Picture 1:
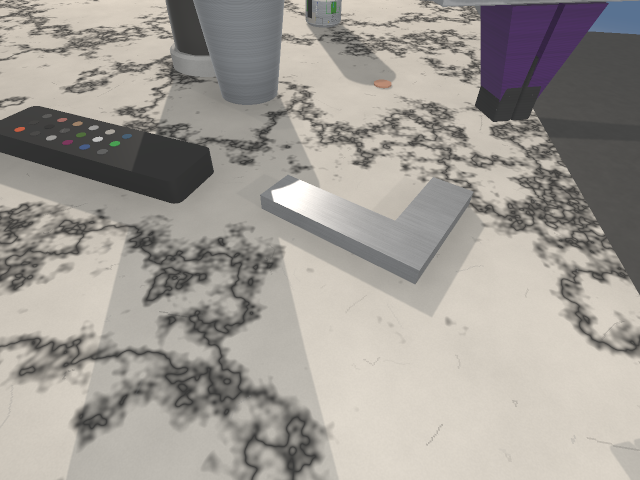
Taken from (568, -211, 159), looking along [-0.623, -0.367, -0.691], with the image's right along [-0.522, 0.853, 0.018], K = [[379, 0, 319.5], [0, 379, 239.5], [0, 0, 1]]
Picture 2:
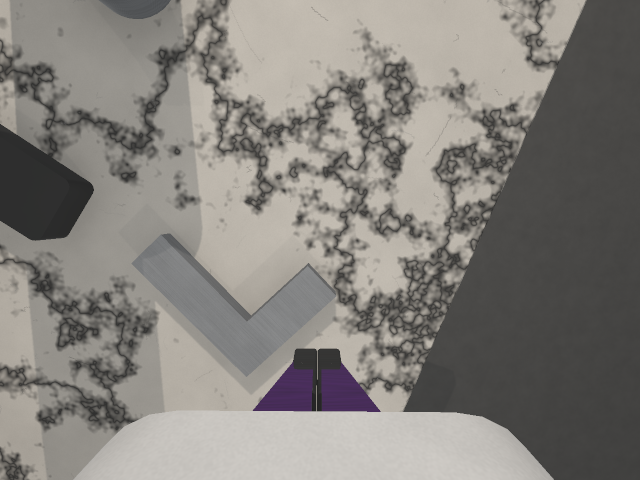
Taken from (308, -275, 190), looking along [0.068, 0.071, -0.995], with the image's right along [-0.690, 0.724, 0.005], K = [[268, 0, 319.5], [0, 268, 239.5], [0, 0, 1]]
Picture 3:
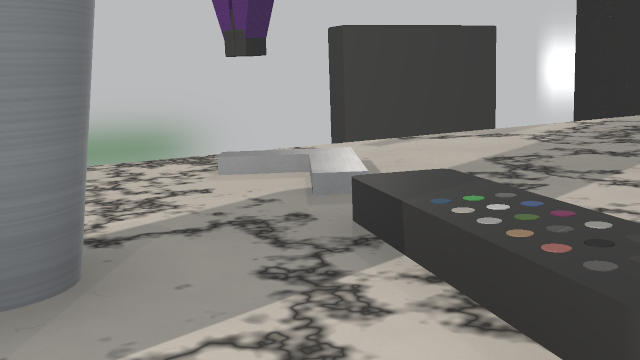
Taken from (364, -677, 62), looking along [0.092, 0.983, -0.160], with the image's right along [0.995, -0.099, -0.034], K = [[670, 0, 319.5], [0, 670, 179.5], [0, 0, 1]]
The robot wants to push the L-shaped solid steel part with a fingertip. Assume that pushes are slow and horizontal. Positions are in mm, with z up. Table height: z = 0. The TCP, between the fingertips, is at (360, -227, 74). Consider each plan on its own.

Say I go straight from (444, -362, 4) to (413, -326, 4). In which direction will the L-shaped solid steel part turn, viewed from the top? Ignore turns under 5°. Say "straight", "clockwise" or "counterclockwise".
clockwise

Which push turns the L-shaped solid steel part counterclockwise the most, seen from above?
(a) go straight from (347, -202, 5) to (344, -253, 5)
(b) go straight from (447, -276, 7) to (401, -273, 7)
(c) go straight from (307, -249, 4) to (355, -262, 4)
(a)

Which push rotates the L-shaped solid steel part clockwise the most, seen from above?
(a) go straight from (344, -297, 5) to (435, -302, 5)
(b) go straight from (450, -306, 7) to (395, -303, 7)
(b)

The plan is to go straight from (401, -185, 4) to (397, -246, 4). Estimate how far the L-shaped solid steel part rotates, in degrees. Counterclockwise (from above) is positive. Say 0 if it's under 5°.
0

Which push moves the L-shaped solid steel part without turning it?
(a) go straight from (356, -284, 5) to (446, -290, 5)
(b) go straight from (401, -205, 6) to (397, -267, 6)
(b)

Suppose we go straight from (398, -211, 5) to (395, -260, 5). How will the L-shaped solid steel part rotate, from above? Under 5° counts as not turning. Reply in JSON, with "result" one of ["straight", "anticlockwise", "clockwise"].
{"result": "straight"}

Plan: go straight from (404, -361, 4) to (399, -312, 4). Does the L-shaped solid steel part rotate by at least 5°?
No.

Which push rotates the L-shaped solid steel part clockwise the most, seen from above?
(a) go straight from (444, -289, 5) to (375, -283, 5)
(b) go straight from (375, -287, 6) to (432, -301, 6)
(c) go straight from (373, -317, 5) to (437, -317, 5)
(a)
